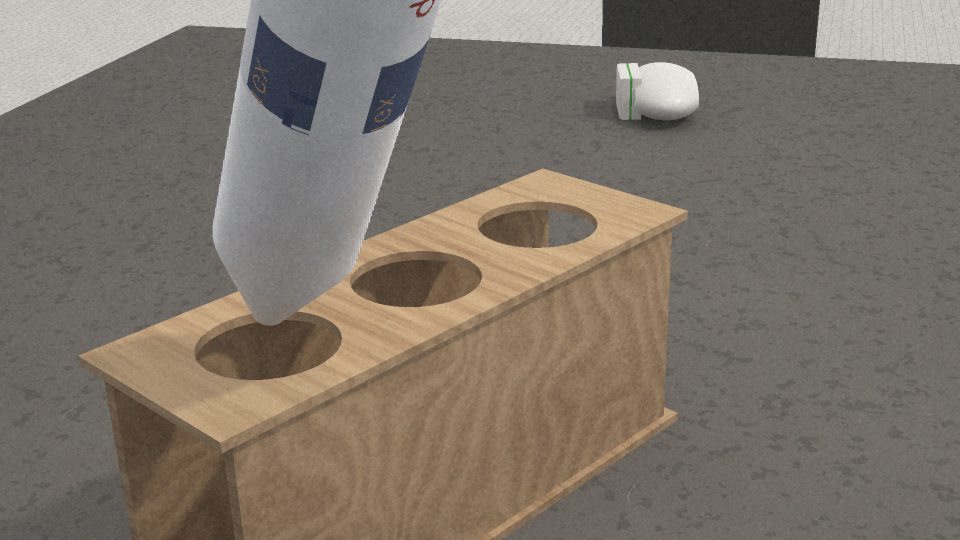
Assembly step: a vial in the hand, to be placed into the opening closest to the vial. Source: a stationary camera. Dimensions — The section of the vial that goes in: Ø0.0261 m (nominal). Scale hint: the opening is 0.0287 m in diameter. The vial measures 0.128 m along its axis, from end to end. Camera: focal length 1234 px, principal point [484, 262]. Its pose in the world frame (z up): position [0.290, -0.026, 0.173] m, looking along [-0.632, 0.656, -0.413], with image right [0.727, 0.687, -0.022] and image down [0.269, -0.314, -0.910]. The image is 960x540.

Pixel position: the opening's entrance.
[268, 343]
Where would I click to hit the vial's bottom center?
[268, 311]
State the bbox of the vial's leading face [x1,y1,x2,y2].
[251, 297, 285, 325]
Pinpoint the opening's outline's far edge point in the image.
[265, 311]
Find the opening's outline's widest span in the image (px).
148 px
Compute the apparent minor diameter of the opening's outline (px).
67 px
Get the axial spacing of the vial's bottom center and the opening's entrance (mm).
8.0 mm
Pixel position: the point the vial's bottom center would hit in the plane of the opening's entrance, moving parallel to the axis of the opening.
[272, 348]
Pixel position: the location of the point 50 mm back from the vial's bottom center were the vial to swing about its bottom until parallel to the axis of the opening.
[241, 56]
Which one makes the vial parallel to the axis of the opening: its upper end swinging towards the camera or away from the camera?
away
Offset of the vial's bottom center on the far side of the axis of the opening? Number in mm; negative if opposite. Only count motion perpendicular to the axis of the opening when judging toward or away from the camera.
-2.2
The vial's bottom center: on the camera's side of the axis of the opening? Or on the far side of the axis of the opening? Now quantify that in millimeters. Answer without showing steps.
camera's side, 2.2 mm
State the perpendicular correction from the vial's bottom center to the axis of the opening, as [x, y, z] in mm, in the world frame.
[-2.2, 0.8, 0.0]
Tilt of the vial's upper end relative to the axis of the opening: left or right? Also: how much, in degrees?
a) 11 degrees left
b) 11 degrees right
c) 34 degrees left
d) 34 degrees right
b
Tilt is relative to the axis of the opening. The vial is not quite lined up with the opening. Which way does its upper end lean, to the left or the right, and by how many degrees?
To the right, 11°
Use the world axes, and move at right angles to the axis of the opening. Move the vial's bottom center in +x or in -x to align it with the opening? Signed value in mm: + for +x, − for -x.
-2.2
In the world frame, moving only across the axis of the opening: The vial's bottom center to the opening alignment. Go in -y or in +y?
+y
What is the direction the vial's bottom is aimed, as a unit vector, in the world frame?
[-0.51, 0.12, -0.85]
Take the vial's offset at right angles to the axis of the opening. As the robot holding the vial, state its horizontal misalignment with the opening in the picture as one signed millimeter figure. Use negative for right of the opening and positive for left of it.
-0.6 mm
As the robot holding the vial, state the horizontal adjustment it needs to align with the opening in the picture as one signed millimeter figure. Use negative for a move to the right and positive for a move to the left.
+0.6 mm
